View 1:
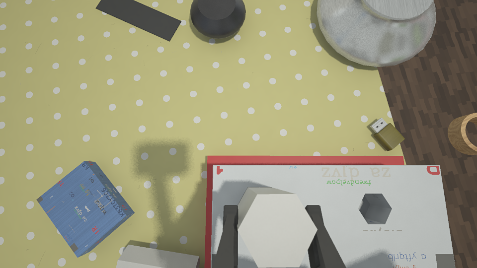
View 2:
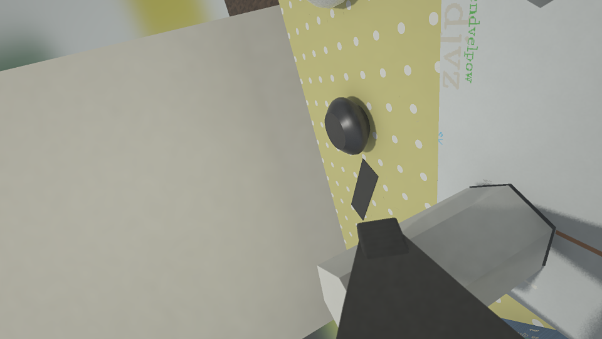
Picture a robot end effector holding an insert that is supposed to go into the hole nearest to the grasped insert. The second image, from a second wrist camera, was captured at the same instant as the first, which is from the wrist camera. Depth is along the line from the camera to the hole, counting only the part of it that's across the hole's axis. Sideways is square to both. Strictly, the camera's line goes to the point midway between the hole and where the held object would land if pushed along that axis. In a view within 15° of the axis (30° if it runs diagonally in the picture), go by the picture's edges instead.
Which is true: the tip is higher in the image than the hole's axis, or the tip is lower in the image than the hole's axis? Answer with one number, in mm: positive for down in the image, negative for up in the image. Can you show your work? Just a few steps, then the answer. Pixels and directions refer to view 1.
Tip at (260, 208), hole at (259, 208)
Gap along the axis ≈ 1.8 mm
Pushed straight in, it lands at (259, 208)
Its miss has a component of 0.0 px down in the image
Scale that way ≈ 1.54 px/mm
Offset = 0.0 / 1.54 = 0.0 mm
=> 0.0
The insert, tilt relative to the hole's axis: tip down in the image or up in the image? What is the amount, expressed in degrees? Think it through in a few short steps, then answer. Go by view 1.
Tip at (260, 208)
50 mm back along its center line: (272, 223)
If it were straight, that would be at (268, 222)
The difference has a component of 0.9 px down in the image
At about 2.29 px/mm, that's 0.9 / 2.29 = 0.4 mm
Its rear end leans asin(0.4 / 50) = 0° that way
=> 0 deg
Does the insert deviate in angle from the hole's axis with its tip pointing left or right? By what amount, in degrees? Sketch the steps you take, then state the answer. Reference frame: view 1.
Tip at (260, 208)
50 mm back along its center line: (272, 223)
If it were straight, that would be at (268, 222)
The difference has a component of 3.7 px right
At about 2.18 px/mm, that's 3.7 / 2.18 = 1.7 mm
Its rear end leans asin(1.7 / 50) = 2° that way, so its tip points left
=> left, 2 deg
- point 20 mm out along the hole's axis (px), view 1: (262, 212)
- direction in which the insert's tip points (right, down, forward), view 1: [-0.03, 0.18, 0.98]
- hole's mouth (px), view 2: (504, 223)
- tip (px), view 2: (500, 225)
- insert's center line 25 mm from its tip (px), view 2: (447, 257)
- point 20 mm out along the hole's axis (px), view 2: (461, 249)
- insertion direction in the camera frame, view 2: [0.88, -0.37, 0.29]
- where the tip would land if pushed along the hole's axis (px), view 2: (504, 223)
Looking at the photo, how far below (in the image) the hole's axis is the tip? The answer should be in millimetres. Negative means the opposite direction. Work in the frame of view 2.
0.0
